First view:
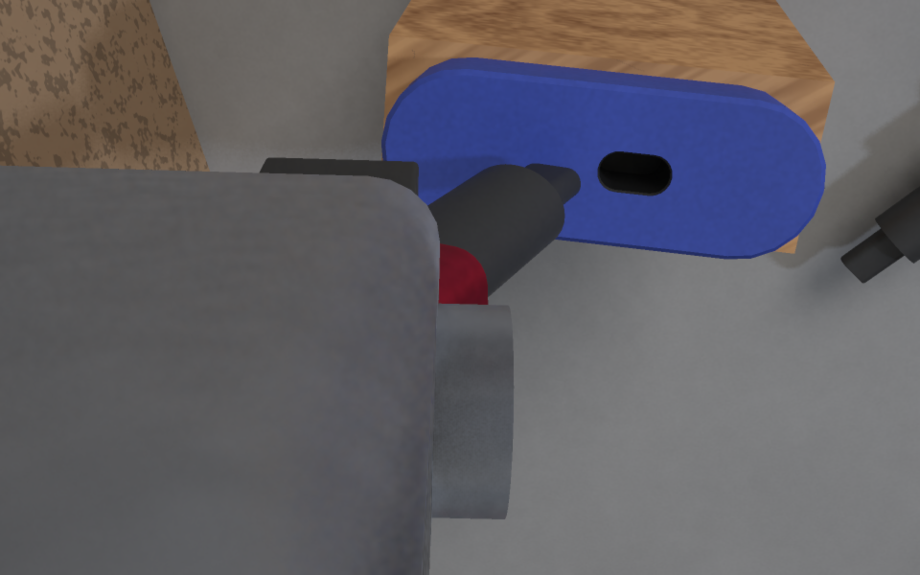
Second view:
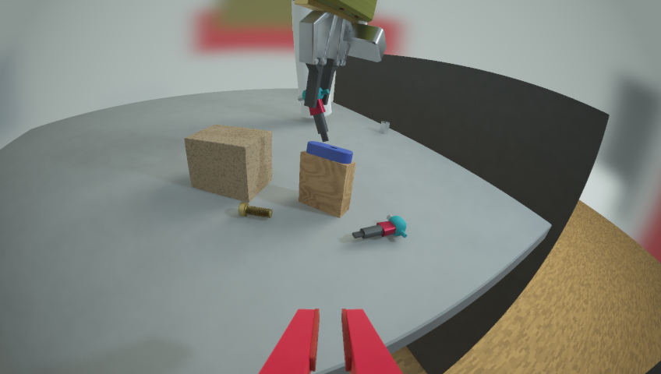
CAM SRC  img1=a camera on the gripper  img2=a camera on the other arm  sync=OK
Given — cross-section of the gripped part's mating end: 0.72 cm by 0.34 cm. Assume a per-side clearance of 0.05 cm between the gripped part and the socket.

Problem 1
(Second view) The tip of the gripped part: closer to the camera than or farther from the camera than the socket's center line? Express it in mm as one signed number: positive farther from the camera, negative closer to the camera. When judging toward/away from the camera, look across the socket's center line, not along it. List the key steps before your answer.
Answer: The second view: tip at (325, 141), socket at (333, 147)
The first view: tip at (552, 179), socket at (634, 173)
Let g be the gap along the axis, d the offset away from the second view's camera, and s the offset to the right in the second view
s ≈ -8.7 mm
In the second view it looks 5.0 mm out along the axis: 0.98 g + 0.19 d = 5.0
In the first view it looks -2.4 mm out along the axis: 0.26 g - 0.97 d - 0.02 s = -2.4
Solving: g = 4.4 mm, d = 3.8 mm
Answer: 3.8
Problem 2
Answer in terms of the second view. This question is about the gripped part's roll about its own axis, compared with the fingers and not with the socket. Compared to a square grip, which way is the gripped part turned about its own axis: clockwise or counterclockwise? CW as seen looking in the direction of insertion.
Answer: counterclockwise
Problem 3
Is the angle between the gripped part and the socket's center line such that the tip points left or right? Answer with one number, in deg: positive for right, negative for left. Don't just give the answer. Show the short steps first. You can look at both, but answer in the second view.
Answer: Tip at (325, 141)
30 mm back along its center line: (318, 113)
If it were straight, that would be at (330, 112)
The difference has a component of 12.5 px left
At about 0.98 px/mm, that's 12.5 / 0.98 = 12.8 mm
Its back end leans asin(12.8 / 30) = 25° that way, so its tip points right
Answer: 25
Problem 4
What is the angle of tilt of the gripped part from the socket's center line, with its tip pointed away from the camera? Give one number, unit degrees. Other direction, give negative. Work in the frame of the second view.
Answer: -4
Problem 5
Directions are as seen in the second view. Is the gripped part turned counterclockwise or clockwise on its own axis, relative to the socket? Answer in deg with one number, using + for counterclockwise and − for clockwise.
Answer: 6
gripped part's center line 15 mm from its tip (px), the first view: (489, 226)
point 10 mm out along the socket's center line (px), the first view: (642, 196)
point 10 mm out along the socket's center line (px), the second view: (335, 138)
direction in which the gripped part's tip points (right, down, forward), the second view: [0.26, 0.93, 0.27]
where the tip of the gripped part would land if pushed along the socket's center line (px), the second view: (325, 145)
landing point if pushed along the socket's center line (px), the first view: (552, 169)
